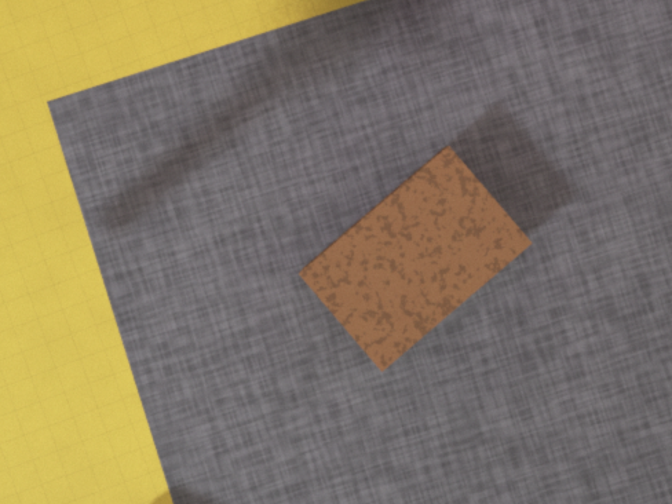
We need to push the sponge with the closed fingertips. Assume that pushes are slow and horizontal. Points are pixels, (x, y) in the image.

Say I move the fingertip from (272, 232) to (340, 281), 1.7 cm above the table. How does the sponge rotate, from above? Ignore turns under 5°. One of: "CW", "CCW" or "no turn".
CCW
